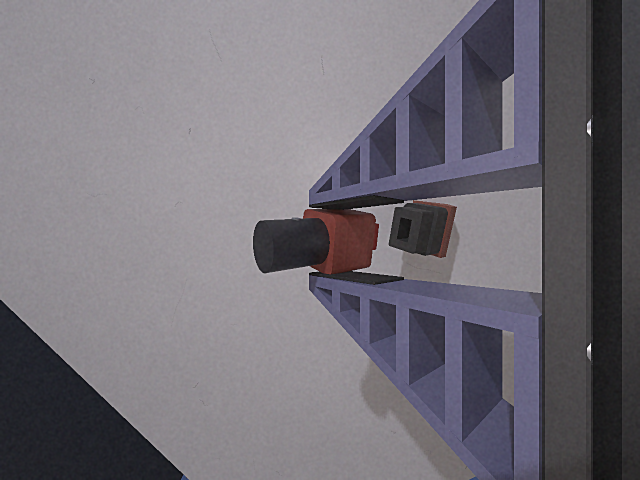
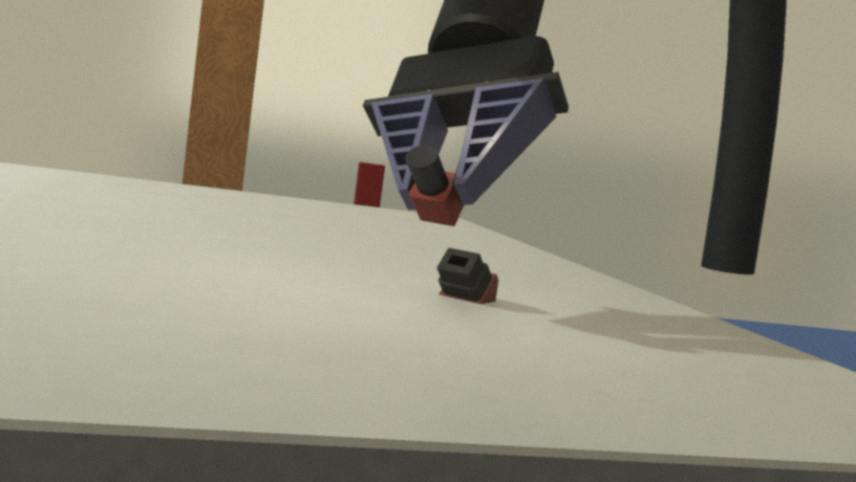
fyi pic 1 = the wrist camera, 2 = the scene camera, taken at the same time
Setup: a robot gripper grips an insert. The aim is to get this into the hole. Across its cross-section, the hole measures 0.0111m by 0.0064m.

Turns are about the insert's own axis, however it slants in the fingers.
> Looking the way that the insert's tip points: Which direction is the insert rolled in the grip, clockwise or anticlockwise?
Clockwise

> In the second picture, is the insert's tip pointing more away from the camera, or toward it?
Away
